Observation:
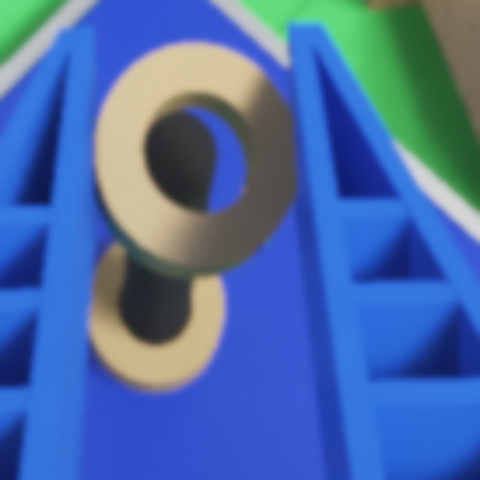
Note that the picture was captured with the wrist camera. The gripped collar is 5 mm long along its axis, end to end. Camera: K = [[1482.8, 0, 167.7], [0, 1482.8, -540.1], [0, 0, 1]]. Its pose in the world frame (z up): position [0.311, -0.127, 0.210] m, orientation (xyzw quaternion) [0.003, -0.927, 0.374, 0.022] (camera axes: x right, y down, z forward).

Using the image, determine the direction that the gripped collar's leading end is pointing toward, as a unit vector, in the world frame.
[0.08, -0.09, -0.99]
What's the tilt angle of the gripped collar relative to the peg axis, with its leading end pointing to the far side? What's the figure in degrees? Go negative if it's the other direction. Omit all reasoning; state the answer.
4
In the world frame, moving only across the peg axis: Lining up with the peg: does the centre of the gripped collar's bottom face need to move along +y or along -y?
-y
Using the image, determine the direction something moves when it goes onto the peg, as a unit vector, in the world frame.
[0.00, 0.00, -1.00]
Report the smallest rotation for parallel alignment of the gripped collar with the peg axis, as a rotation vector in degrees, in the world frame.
[5, 5, 0]
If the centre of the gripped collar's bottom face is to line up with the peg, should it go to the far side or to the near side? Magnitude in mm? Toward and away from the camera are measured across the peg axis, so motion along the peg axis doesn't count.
Far side, 7 mm
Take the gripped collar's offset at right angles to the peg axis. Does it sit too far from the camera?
No.
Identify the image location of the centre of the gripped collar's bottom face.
[190, 167]
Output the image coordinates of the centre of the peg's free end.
[175, 152]
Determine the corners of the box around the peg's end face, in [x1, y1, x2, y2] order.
[133, 109, 218, 198]
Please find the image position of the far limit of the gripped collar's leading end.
[204, 65]
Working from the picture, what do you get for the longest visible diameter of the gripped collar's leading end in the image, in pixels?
218 px
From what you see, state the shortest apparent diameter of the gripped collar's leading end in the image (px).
197 px
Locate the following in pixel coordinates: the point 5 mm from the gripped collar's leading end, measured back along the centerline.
[199, 150]
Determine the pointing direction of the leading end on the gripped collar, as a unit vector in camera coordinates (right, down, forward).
[-0.13, 0.62, 0.77]
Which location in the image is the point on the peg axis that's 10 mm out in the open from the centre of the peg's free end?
[181, 111]
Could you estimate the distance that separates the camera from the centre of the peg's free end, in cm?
15.0 cm
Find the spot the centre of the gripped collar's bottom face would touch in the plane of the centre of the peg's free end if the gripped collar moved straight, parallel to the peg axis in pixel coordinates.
[178, 242]
